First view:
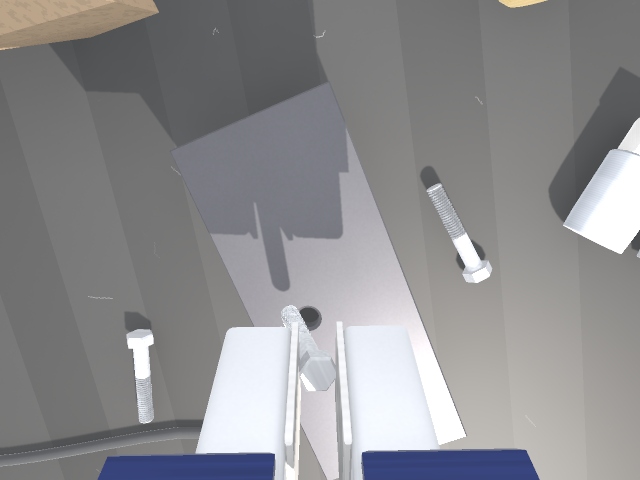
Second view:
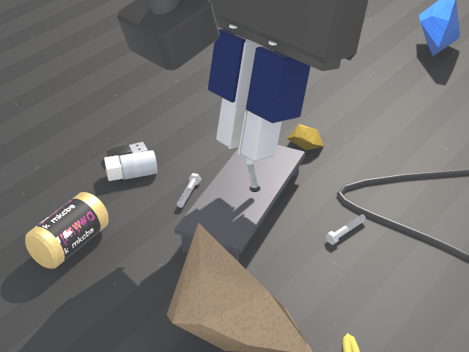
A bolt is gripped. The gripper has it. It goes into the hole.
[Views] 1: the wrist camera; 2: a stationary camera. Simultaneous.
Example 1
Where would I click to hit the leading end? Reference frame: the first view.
(289, 313)
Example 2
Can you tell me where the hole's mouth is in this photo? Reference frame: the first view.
(308, 318)
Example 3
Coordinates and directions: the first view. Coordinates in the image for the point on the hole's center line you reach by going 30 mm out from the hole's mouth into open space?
(299, 371)
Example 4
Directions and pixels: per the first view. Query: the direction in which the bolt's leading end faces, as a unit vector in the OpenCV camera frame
[-0.26, -0.24, 0.94]
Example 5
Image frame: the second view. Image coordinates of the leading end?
(254, 186)
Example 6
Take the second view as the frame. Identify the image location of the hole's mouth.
(254, 188)
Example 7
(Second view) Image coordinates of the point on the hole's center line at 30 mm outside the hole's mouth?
(255, 152)
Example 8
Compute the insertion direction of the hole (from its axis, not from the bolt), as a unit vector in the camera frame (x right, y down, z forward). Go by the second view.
[0.01, 0.79, 0.61]
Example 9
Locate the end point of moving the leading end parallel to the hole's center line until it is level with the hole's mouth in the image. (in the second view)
(254, 194)
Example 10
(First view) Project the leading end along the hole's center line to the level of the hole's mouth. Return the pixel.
(292, 304)
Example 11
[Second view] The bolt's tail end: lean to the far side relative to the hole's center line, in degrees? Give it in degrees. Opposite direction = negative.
13
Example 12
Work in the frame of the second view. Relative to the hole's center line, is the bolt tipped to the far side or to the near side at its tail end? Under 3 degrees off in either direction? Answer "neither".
Far side
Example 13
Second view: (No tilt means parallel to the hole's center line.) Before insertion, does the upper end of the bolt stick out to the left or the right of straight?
left
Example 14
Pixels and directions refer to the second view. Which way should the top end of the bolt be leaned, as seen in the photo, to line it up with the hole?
Right
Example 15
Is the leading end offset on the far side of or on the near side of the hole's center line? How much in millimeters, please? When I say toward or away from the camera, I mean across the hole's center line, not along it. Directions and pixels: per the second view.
Near side, 6.3 mm
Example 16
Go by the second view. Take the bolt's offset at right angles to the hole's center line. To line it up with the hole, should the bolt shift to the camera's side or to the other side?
the other side
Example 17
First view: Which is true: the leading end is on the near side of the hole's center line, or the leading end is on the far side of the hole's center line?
Near side
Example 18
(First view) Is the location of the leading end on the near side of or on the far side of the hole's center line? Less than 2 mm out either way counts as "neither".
Near side
